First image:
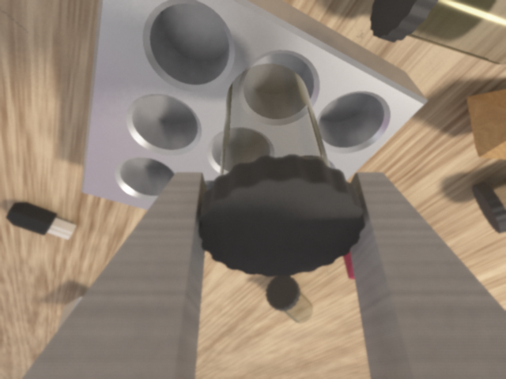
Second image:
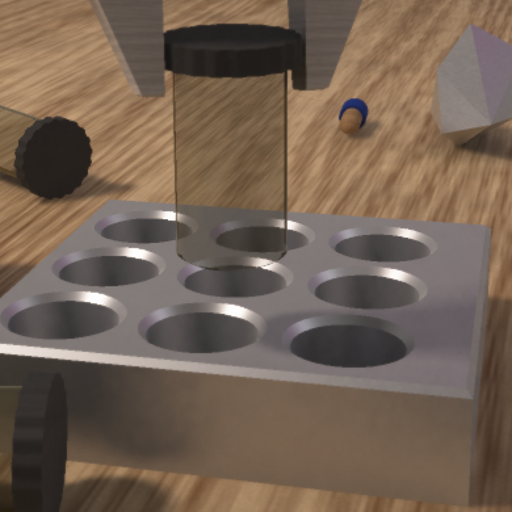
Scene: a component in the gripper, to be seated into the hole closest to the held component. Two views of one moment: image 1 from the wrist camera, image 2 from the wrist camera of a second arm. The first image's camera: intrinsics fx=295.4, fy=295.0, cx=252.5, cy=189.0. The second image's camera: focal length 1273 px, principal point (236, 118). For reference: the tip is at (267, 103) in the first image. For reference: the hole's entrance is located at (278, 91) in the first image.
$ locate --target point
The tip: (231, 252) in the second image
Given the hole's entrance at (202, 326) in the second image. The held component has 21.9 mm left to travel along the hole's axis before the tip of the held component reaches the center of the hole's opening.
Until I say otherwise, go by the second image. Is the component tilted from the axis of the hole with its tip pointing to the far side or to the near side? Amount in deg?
far side, 1°
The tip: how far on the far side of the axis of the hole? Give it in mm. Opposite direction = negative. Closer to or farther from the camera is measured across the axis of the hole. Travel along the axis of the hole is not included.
-6.4
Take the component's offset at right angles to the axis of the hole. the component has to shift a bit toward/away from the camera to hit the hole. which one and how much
away, 6.4 mm
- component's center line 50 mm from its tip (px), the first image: (279, 222)
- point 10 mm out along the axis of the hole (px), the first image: (280, 104)
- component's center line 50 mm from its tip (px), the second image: (229, 52)
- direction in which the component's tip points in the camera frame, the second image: [0.01, 0.97, 0.25]
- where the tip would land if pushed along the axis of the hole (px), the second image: (231, 336)
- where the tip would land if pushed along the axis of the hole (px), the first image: (264, 72)
